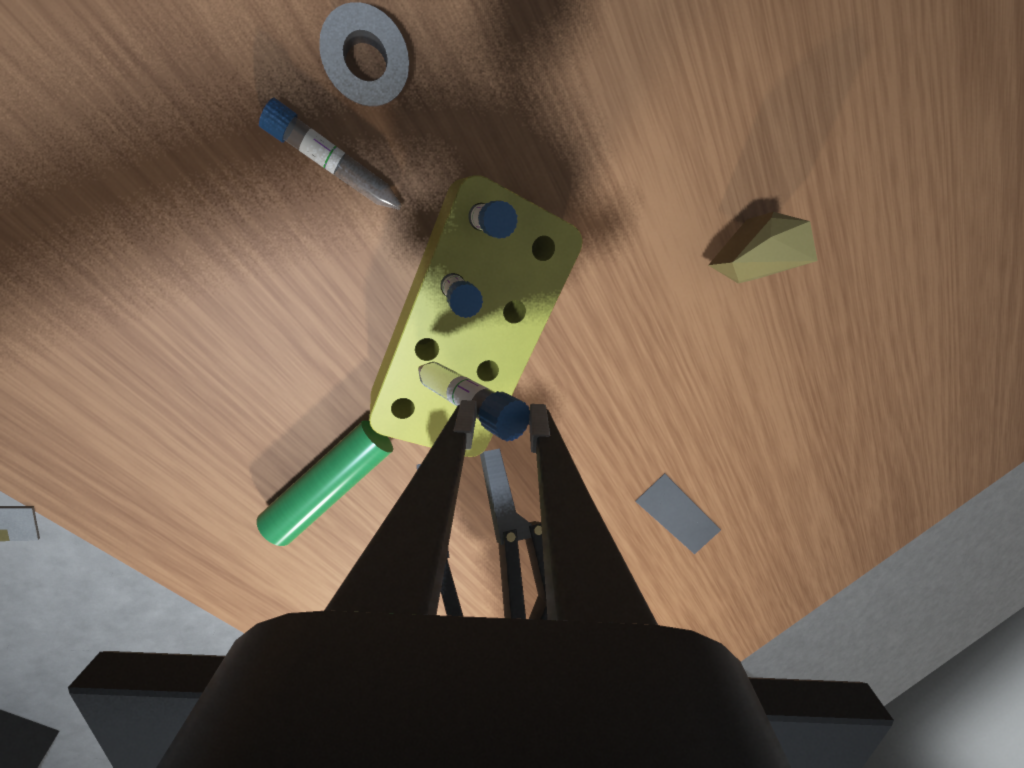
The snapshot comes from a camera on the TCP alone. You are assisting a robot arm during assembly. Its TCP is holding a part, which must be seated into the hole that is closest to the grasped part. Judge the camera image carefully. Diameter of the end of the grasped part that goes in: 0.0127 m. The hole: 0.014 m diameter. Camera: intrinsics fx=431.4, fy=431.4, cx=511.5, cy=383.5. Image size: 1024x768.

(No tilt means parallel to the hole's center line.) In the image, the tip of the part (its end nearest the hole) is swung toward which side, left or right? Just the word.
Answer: left
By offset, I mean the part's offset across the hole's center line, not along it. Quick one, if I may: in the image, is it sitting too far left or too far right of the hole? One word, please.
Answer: left
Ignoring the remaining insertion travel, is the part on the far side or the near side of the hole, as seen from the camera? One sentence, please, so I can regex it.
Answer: It is on the near side.
